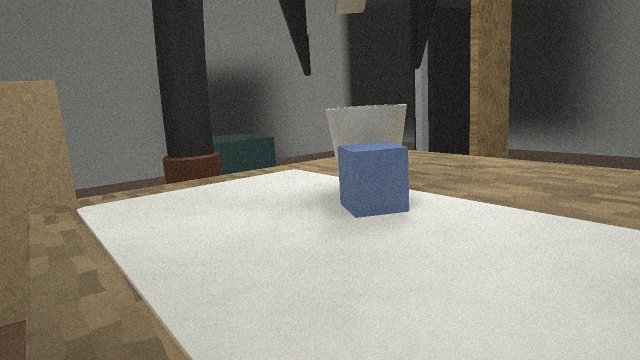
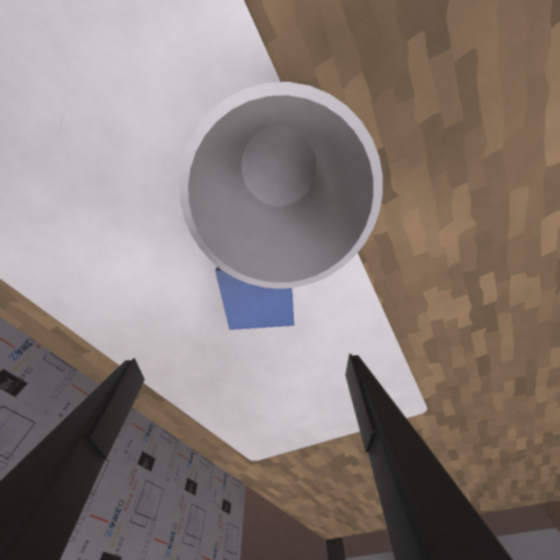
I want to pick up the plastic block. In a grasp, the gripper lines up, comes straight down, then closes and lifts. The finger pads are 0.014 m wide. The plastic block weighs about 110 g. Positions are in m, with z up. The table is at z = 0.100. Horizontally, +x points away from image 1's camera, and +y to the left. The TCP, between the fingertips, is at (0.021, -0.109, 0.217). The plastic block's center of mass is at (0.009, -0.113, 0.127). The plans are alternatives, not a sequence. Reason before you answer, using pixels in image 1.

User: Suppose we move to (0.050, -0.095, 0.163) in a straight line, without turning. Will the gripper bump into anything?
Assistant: Path of the gripper's tip: (362, 72) to (346, 133)
Height above the table: 0.117 m to 0.063 m
After 0.039 m, a finger hits the cup at (397, 105).
Answer: Yes.

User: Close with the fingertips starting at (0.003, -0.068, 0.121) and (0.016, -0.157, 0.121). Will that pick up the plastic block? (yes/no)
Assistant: Open fingertips: (321, 189) and (421, 180)
Their height above the table: 0.021 m
Way in: clear.
The fingers overlap it by 0.033 m from their tips.
Width at the pads: 0.047 m
Once gripped, the pads press on it head-on.
Weight: about 110 g
Center of mass: (371, 177), 0.001 m horizontally from the middle of where it's gripped
The pads can hold that.
Answer: yes

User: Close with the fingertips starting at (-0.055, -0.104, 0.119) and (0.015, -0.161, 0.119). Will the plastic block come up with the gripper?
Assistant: Open fingertips: (371, 206) and (425, 182)
Their height above the table: 0.019 m
Way in: clear.
The fingers overlap it by 0.036 m from their tips.
They meet a corner or a slope.
That's too steep for friction to hold.
Answer: No.

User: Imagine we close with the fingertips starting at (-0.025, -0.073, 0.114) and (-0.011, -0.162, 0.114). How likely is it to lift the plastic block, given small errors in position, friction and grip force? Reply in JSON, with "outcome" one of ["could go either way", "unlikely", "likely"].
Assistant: Open fingertips: (327, 204) and (434, 194)
Their height above the table: 0.014 m
Way in: clear.
The fingers overlap it by 0.040 m from their tips.
Width at the pads: 0.046 m
Once gripped, the pads press on it head-on.
Weight: about 110 g
Center of mass: (371, 177), 0.024 m horizontally from the middle of where it's gripped
The pads can hold that.
Answer: {"outcome": "likely"}

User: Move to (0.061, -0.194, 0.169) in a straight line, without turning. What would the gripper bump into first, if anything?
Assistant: Path of the gripper's tip: (362, 72) to (446, 120)
Height above the table: 0.117 m to 0.069 m
After 0.068 m, a finger hits the cup at (370, 107).
Answer: The cup

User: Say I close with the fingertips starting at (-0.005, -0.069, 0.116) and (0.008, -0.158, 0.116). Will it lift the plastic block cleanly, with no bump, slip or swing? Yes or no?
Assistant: Open fingertips: (322, 196) and (424, 187)
Their height above the table: 0.016 m
Way in: clear.
The fingers overlap it by 0.038 m from their tips.
Width at the pads: 0.047 m
Once gripped, the pads press on it head-on.
Weight: about 110 g
Center of mass: (371, 177), 0.008 m horizontally from the middle of where it's gripped
The pads can hold that.
Answer: Yes

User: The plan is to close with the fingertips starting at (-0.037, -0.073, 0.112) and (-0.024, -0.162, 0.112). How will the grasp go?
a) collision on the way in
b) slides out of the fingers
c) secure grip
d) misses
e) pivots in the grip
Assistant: Open fingertips: (328, 211) and (440, 200)
Their height above the table: 0.012 m
Way in: clear.
Between the pads: nothing. They close 0.007 m to the side of it.
Answer: d

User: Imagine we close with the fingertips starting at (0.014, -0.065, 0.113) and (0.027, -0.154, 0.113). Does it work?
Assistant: Open fingertips: (317, 195) and (414, 186)
Their height above the table: 0.013 m
Way in: clear.
The fingers overlap it by 0.041 m from their tips.
Width at the pads: 0.047 m
Once gripped, the pads press on it head-on.
Weight: about 110 g
Center of mass: (371, 177), 0.012 m horizontally from the middle of where it's gripped
The pads can hold that.
Answer: Yes.
